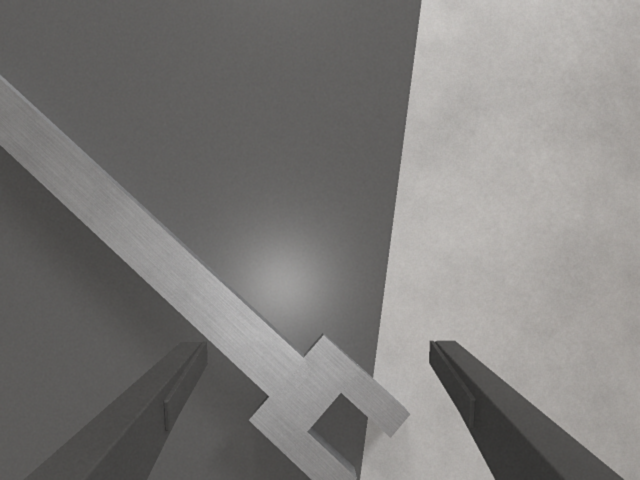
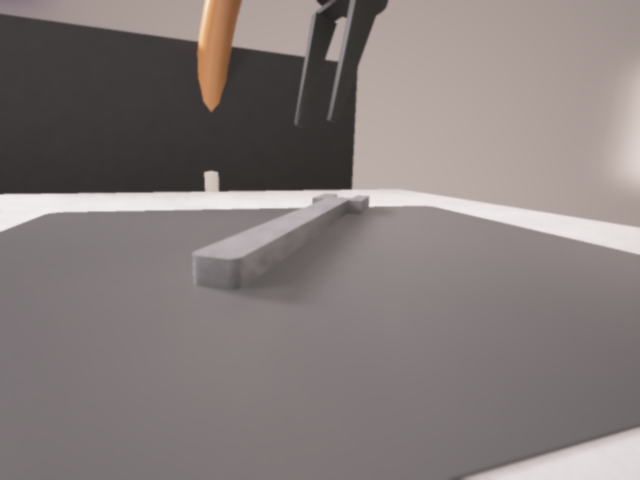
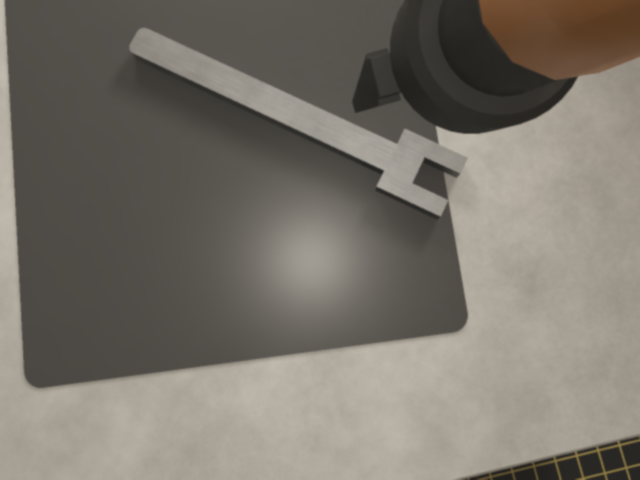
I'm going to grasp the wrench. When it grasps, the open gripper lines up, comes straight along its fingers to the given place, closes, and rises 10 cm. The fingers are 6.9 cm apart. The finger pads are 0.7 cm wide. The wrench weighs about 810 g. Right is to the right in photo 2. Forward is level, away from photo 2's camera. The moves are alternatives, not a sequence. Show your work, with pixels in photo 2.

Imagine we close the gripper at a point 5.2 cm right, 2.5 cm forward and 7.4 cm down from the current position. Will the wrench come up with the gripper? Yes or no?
Open fingertips: (344, 195) and (379, 202)
Their height above the table: 1.2 cm
Way in: clear.
The fingers overlap it by 0.3 cm from their tips.
They meet a corner or a slope.
That's too steep for friction to hold.
Answer: No

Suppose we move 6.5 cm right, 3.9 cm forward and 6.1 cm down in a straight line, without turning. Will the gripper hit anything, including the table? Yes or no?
Path of the gripper's tip: (313, 124) to (371, 185)
Height above the table: 8.6 cm to 2.5 cm
Nothing is in the way.
Answer: No
